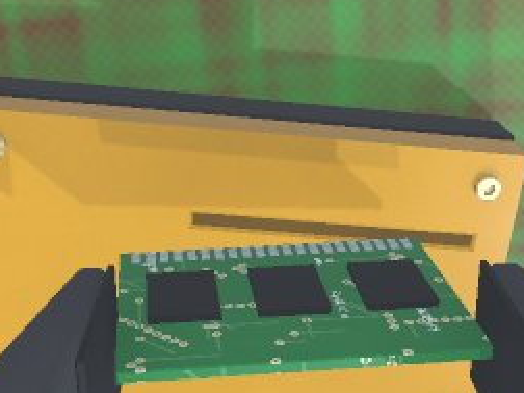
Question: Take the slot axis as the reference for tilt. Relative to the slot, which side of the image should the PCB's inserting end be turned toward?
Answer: Right
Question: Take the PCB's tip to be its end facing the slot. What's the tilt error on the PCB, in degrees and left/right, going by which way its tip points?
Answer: 4° left
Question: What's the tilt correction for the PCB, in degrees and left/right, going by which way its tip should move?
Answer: 4° right
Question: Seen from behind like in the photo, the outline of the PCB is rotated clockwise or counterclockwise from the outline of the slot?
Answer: counterclockwise
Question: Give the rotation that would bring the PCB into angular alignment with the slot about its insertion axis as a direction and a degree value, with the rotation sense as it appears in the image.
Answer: clockwise 6 deg
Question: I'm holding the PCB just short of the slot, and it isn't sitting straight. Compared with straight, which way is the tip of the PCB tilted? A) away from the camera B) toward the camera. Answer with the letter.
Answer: B
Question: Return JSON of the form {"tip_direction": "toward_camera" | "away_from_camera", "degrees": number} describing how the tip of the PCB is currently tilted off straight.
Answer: {"tip_direction": "toward_camera", "degrees": 2}
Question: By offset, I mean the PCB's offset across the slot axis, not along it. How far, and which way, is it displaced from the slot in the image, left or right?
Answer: 10.2 mm left
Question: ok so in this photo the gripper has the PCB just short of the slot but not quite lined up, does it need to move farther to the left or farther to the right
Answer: farther to the right
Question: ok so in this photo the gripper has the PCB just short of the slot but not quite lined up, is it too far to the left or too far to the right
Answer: too far to the left
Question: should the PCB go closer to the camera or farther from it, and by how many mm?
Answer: farther from the camera, 2.8 mm
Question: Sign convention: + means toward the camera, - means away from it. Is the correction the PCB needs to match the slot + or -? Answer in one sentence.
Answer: The correction is -.
